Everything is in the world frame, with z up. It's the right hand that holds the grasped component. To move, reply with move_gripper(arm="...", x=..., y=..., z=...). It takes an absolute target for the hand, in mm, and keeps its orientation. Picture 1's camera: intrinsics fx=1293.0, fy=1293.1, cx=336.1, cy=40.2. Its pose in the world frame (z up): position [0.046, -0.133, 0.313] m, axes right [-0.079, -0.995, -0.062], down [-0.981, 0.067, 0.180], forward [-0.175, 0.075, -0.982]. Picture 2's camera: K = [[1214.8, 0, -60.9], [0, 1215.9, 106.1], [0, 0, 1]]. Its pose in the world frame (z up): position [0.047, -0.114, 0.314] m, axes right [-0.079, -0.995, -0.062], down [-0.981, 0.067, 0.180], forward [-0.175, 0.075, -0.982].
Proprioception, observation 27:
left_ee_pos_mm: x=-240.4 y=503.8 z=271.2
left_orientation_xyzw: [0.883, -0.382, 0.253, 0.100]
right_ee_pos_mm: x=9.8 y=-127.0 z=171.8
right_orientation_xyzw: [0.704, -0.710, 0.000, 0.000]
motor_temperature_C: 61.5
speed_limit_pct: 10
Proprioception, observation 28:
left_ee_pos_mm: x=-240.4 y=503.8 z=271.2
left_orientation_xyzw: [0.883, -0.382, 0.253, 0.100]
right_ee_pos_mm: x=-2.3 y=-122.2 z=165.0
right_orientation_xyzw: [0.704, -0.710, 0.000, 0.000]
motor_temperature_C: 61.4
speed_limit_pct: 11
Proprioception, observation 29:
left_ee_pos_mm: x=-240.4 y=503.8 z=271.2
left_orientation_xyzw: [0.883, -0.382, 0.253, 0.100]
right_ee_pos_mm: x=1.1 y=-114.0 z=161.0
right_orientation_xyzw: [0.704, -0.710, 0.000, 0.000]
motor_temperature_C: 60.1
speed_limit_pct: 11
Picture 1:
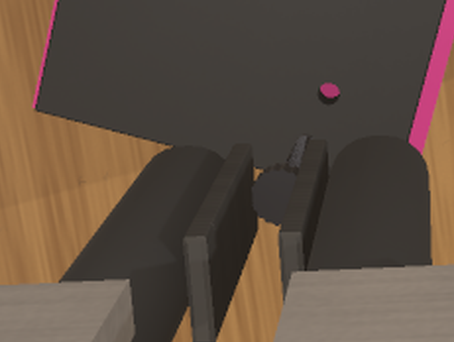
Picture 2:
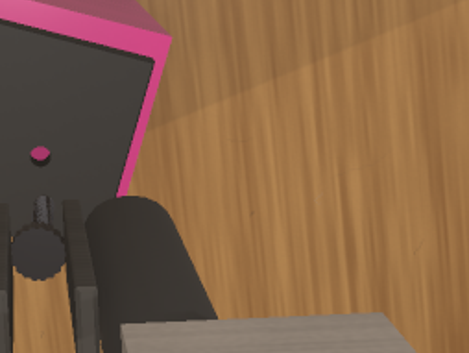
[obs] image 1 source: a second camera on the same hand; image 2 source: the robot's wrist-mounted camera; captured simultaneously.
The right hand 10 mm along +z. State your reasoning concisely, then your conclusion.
Now at x=1.1 y=-114.0 z=161.0
Move by x=0.0 y=0.0 z=10.0
x: 1.1 + 0.0 = 1.1
y: -114.0 + 0.0 = -114.0
z: 161.0 + 10.0 = 171.0
So: move_gripper(arm="right", x=1.1, y=-114.0, z=171.0)
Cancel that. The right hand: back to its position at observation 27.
move_gripper(arm="right", x=9.8, y=-127.0, z=171.8)
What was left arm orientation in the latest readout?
[0.883, -0.382, 0.253, 0.100]
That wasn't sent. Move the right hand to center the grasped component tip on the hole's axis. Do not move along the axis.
move_gripper(arm="right", x=-1.0, y=-114.1, z=161.0)
